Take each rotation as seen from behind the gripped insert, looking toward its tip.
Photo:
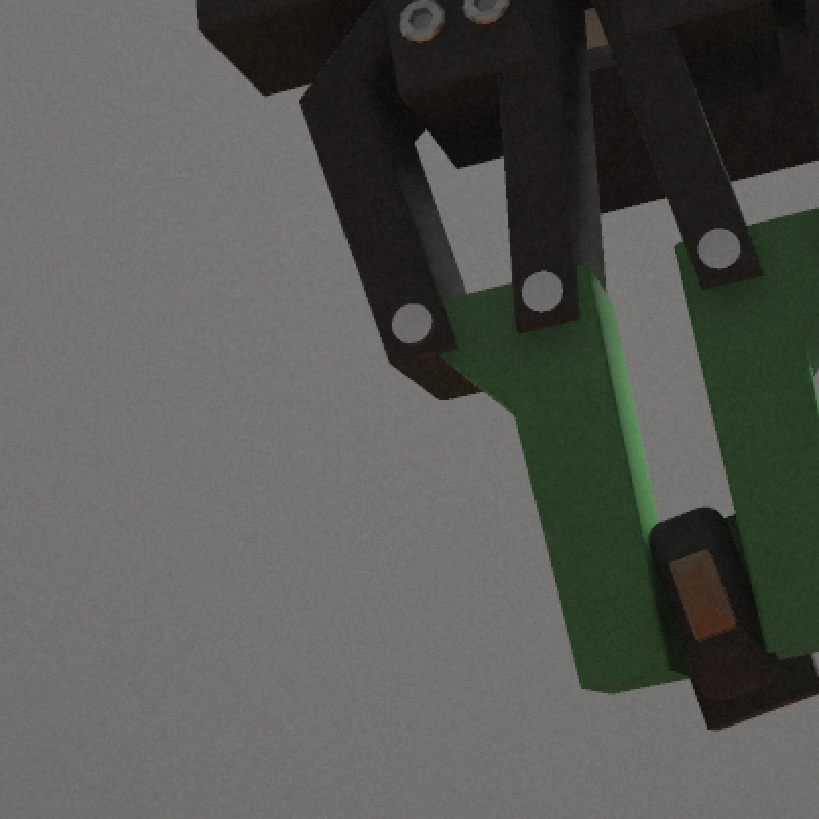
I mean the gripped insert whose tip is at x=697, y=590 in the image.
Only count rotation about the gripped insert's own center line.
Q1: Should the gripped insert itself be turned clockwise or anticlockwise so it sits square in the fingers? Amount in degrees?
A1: Anticlockwise, 8 degrees
